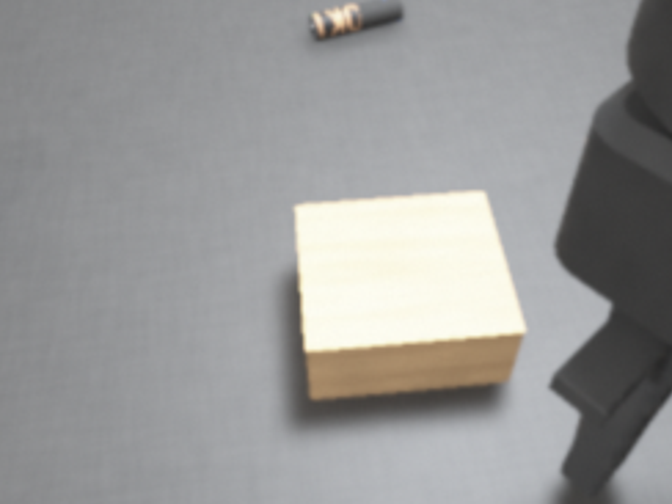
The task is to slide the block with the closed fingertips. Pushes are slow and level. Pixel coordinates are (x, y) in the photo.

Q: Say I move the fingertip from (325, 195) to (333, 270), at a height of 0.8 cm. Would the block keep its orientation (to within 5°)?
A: No.
